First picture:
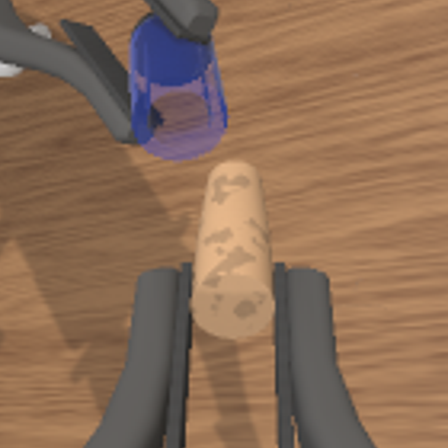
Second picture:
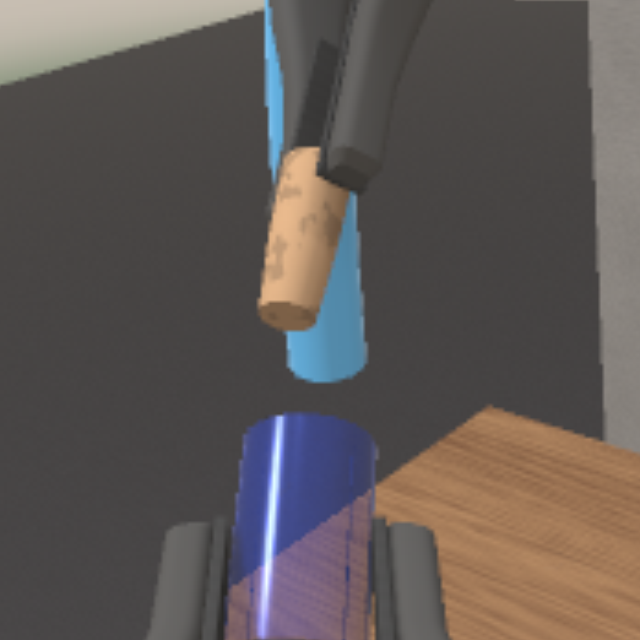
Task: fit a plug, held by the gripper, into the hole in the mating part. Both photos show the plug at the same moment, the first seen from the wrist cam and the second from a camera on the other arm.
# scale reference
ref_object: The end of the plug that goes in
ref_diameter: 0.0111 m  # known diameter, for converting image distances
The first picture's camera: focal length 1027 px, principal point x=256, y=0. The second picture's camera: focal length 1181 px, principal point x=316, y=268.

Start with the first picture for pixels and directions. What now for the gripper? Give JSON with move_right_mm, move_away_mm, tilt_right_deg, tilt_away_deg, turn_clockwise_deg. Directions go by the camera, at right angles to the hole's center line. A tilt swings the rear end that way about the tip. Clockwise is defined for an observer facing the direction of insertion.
{"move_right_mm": -7.7, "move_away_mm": 0.7, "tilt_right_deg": 7, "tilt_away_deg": -3, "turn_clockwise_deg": 0}

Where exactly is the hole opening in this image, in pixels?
x=179, y=119

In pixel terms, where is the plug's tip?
x=234, y=183

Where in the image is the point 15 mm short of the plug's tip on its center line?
x=233, y=243

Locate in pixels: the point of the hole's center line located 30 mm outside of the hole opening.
x=190, y=213

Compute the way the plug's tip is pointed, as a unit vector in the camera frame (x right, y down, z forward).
[-0.01, -0.45, 0.90]

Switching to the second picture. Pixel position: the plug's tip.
x=287, y=316

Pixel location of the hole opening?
x=310, y=446

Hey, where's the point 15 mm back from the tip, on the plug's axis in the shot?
x=304, y=235

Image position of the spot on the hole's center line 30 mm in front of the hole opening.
x=323, y=267

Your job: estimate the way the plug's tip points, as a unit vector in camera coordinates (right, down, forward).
[-0.17, 0.83, -0.52]

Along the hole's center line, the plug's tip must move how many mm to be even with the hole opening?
24.7 mm

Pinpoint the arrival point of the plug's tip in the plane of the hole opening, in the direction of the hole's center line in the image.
x=273, y=463

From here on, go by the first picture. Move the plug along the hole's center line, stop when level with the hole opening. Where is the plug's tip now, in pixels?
x=220, y=109
